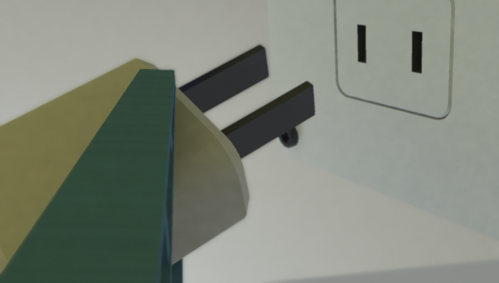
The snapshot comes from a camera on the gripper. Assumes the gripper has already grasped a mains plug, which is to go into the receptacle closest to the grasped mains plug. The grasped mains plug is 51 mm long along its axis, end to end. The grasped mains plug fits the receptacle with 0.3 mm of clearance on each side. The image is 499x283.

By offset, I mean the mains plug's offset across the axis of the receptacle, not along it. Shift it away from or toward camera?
Toward

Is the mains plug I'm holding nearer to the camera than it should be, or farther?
It's farther than it should be.

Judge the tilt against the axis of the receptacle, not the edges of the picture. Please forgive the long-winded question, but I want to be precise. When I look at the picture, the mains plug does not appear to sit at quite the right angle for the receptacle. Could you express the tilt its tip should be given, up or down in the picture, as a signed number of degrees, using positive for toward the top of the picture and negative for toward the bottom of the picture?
-14°

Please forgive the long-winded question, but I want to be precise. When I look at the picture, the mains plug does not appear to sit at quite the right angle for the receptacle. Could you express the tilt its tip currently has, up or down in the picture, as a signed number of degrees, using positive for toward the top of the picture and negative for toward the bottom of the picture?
+14°

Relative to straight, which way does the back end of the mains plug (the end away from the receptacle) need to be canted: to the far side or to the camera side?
Camera side

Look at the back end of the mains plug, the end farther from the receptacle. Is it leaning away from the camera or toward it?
Away

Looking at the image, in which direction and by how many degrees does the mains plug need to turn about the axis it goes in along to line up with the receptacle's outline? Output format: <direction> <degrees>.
counterclockwise 20

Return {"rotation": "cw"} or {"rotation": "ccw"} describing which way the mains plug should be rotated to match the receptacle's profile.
{"rotation": "ccw"}

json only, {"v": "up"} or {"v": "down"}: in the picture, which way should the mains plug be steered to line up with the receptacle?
{"v": "up"}

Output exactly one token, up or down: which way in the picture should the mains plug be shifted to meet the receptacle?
up

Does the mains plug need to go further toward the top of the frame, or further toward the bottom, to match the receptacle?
Further toward the top
